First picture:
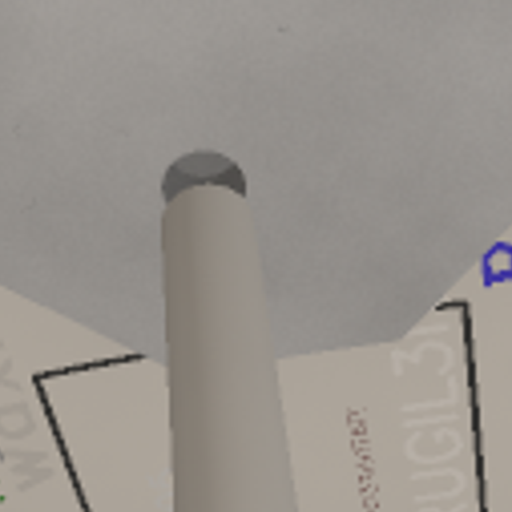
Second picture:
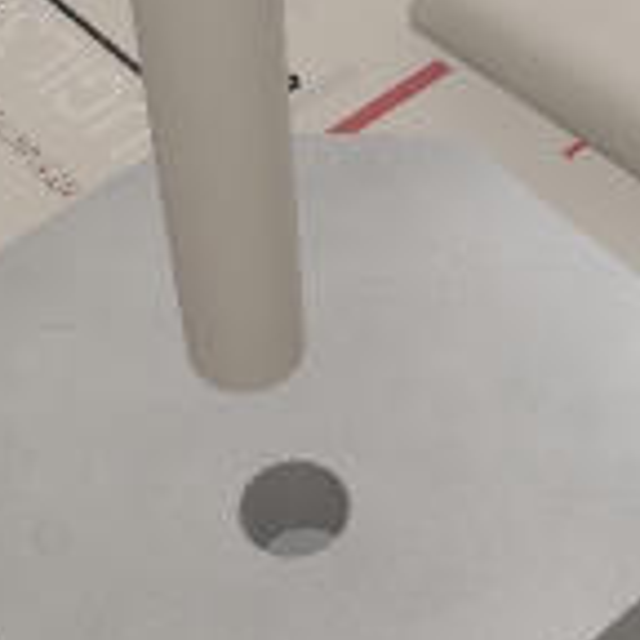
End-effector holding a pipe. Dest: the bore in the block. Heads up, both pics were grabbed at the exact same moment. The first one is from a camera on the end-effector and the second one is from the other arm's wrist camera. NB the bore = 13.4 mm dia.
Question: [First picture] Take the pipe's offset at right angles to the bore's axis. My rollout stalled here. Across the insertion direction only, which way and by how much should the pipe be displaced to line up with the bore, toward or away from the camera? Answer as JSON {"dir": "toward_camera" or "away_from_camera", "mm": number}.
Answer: {"dir": "away_from_camera", "mm": 7.0}
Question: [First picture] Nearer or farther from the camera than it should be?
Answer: nearer
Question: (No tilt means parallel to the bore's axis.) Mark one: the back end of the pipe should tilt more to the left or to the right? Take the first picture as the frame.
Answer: left
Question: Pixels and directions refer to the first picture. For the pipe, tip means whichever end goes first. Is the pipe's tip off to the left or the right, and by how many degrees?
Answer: The left, 2°
